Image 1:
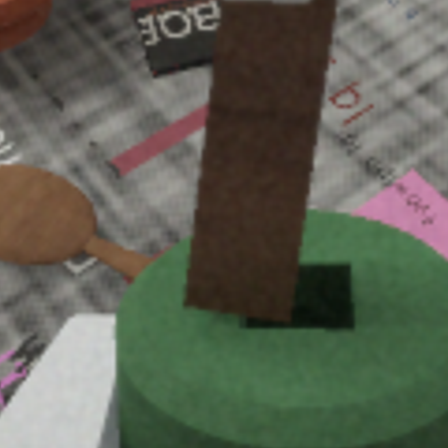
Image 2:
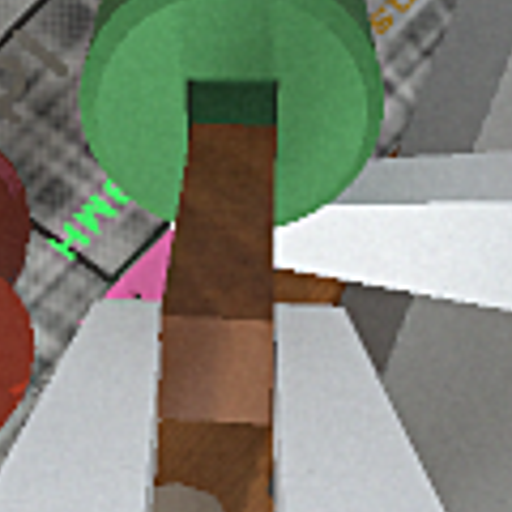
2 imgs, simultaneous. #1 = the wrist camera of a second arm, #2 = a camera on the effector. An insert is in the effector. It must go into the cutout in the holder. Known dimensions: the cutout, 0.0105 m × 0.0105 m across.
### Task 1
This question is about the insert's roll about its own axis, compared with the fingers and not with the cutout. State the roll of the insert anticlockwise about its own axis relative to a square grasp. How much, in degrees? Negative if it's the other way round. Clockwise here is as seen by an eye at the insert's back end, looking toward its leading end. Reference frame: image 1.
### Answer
0

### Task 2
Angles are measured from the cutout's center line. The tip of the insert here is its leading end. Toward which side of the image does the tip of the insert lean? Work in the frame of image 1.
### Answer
Left

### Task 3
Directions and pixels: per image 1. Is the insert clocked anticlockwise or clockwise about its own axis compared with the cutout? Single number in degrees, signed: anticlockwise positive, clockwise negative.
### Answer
-2

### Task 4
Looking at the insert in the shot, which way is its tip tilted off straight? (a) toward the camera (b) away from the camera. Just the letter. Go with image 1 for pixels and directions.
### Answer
a

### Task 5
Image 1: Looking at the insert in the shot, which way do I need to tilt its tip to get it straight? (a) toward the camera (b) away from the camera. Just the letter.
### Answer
b
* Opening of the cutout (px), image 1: x=297, y=294
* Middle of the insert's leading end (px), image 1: x=241, y=285
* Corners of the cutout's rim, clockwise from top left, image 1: x=245, y=262, x=351, y=263, x=355, y=329, x=238, y=328
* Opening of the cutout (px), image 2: x=232, y=119
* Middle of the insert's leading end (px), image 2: x=233, y=163
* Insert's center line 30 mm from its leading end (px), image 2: x=220, y=313
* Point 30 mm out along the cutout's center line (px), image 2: x=230, y=294
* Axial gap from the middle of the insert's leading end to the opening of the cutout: 0.9 mm
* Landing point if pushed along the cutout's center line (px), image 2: x=233, y=159
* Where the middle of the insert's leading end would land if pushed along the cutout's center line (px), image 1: x=241, y=293

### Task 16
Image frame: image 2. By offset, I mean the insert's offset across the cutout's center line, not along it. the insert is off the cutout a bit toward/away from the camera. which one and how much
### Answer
away, 5.3 mm
